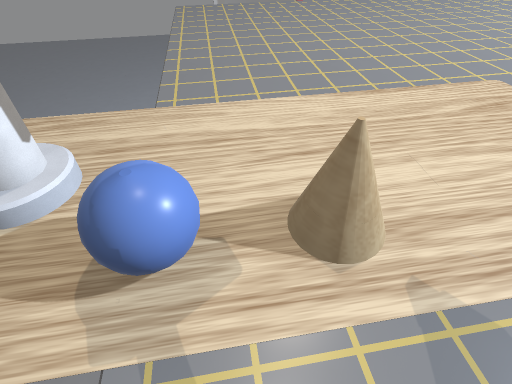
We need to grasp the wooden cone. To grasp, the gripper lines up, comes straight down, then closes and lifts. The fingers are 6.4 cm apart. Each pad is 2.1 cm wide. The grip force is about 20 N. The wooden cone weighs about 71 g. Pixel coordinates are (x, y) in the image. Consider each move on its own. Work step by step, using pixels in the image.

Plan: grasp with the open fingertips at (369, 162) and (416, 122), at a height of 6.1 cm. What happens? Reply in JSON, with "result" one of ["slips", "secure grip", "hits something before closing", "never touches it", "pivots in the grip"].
Way in: a finger hits the wooden cone at (365, 119).
Answer: {"result": "hits something before closing"}

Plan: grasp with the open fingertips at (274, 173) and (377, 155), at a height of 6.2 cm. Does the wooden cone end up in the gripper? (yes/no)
Way in: clear.
The fingers overlap it by 2.4 cm from their tips.
Width at the pads: 2.1 cm
Once gripped, the pads press on it about 20° from head-on.
Weight: about 71 g
Center of mass: (340, 201), 0.2 cm horizontally from the middle of where it's gripped
The pads can hold that.
Answer: yes

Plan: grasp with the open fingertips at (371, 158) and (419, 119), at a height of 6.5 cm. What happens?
Way in: a finger hits the wooden cone at (363, 121).
Answer: A finger hits the wooden cone on the way in.

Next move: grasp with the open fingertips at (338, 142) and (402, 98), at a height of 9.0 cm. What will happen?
Way in: clear.
Between the pads: nothing. They close 0.5 cm short of it.
Answer: The fingers miss it, and close on air.

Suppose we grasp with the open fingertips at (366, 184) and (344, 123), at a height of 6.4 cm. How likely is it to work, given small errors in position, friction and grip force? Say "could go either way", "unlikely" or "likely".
Way in: clear.
The fingers overlap it by 2.2 cm from their tips.
Width at the pads: 2.0 cm
Once gripped, the pads press on it about 20° from head-on.
Weight: about 71 g
Center of mass: (340, 201), 0.0 cm horizontally from the middle of where it's gripped
The pads can hold that.
Answer: likely

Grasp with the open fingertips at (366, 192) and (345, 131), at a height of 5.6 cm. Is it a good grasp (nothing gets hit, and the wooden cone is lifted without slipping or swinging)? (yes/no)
Way in: clear.
The fingers overlap it by 3.0 cm from their tips.
Width at the pads: 2.6 cm
Once gripped, the pads press on it about 20° from head-on.
Weight: about 71 g
Center of mass: (340, 201), 0.2 cm horizontally from the middle of where it's gripped
The pads can hold that.
Answer: yes

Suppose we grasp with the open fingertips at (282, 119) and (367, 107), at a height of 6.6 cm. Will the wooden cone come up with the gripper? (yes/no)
Way in: clear.
Between the pads: nothing. They close 2.4 cm to the side of it.
Answer: no
